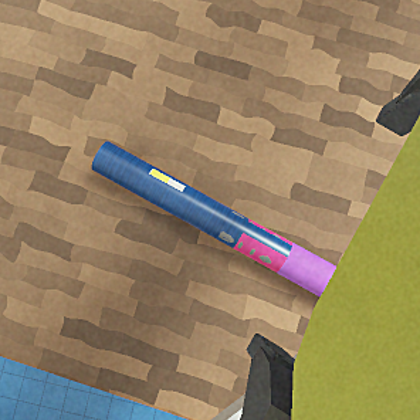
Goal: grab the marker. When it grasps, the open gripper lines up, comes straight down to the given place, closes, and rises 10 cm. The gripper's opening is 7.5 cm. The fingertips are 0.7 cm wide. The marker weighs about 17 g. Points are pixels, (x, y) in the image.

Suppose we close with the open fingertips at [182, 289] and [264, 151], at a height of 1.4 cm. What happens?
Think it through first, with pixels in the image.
Way in: clear.
The fingers overlap it by 0.2 cm from their tips.
They meet a corner or a slope.
That's too steep for friction to hold.
Answer: It slips out of the fingers as they lift.
